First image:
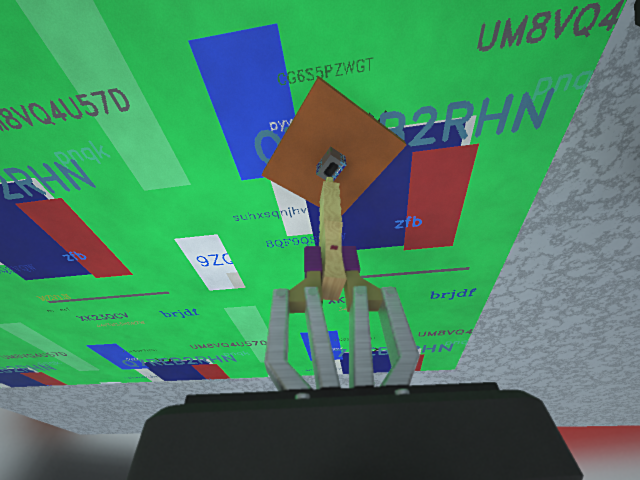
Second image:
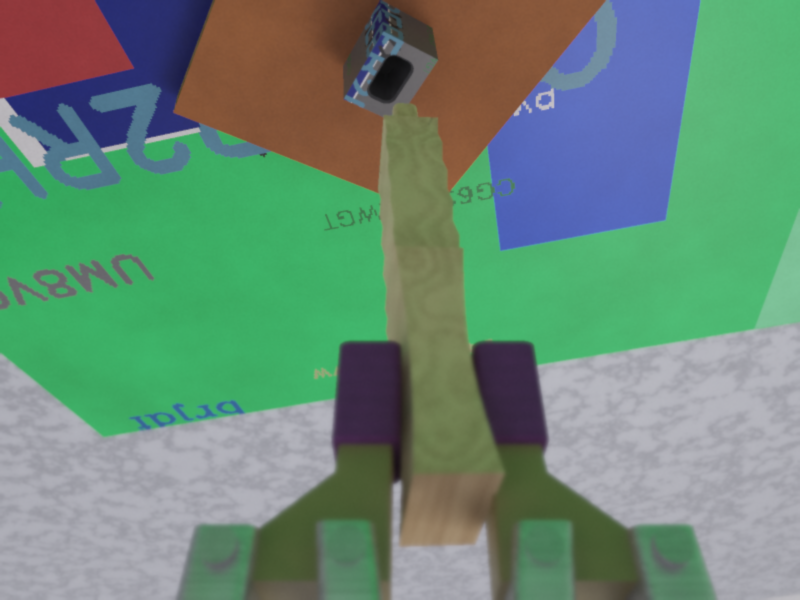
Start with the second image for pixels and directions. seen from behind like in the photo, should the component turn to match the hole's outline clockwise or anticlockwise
clockwise
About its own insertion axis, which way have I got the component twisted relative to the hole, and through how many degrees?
Counterclockwise, through 25 degrees.
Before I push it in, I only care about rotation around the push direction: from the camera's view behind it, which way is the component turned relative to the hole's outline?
Counterclockwise
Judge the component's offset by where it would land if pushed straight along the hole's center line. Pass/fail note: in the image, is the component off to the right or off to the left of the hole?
Off to the right
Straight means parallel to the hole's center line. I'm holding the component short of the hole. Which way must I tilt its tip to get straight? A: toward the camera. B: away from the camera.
A
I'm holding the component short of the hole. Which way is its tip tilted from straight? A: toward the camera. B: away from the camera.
B
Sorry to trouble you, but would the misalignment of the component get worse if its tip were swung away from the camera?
Yes
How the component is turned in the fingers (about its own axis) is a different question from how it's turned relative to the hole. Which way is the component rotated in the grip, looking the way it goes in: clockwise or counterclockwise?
clockwise
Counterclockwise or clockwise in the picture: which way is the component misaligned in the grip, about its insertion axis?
clockwise
